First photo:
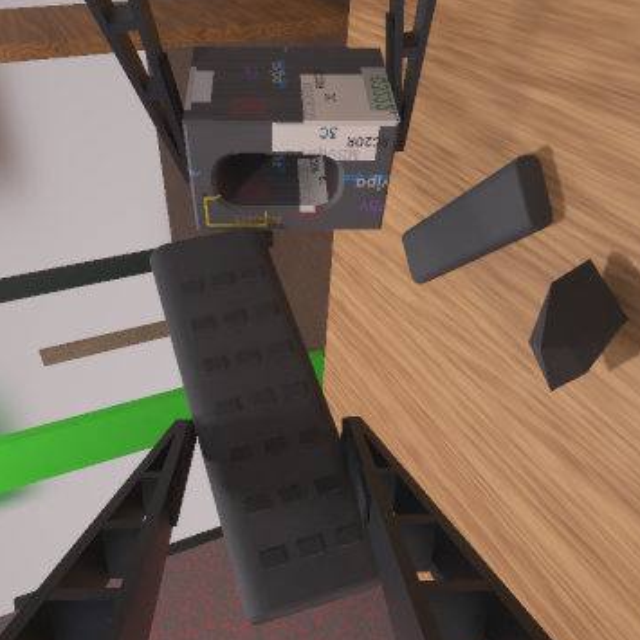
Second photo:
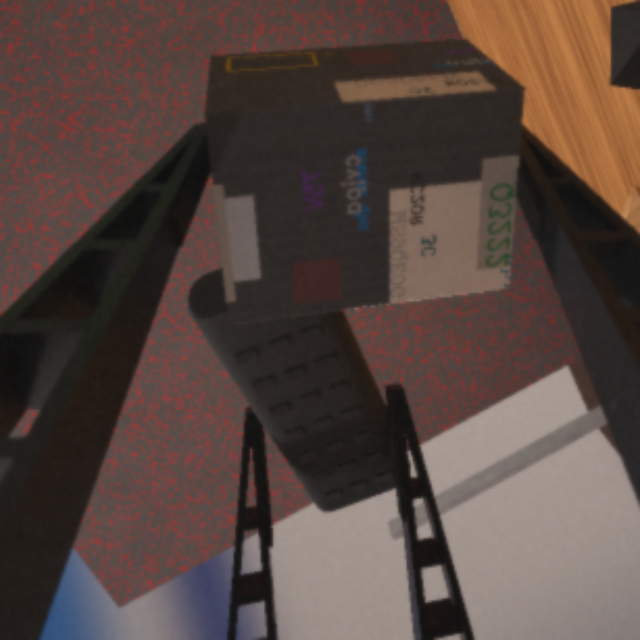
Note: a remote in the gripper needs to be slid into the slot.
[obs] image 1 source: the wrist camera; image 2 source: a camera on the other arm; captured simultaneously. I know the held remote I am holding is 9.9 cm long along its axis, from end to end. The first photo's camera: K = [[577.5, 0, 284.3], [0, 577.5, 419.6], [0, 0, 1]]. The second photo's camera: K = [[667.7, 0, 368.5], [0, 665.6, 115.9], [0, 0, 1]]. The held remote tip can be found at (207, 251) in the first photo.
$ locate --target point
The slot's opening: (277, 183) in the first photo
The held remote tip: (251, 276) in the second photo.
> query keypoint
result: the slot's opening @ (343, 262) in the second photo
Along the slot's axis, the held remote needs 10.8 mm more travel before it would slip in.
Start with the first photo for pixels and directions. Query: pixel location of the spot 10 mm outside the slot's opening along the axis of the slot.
(278, 205)

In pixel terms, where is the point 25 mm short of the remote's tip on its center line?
(230, 322)

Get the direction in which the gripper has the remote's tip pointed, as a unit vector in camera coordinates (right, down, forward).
[-0.30, -0.87, 0.40]

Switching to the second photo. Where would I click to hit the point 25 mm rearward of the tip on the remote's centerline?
(286, 340)

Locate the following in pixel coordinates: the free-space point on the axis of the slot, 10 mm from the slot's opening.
(344, 300)

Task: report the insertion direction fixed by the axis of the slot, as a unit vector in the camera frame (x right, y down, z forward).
[-0.01, -0.93, -0.38]

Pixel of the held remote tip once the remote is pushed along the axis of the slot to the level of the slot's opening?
(248, 237)

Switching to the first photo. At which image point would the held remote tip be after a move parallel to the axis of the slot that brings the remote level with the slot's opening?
(209, 227)

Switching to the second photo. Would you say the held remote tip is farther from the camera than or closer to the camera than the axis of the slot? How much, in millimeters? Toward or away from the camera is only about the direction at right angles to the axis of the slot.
13.2 mm farther

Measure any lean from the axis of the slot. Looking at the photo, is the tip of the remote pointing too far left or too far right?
It's pointing too far left.

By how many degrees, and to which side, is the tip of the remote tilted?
15.7° to the left

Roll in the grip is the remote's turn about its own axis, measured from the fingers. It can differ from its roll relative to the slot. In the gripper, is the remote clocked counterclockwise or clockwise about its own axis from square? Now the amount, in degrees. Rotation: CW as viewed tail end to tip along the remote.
1.7° clockwise

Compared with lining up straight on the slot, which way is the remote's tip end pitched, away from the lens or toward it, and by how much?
Toward the lens, 11.3°

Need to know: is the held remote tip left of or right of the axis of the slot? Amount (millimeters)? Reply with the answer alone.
20.5 mm left

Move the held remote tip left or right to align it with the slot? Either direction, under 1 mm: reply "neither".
Right

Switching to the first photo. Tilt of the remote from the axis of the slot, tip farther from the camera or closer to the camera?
Closer

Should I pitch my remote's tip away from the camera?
Yes.
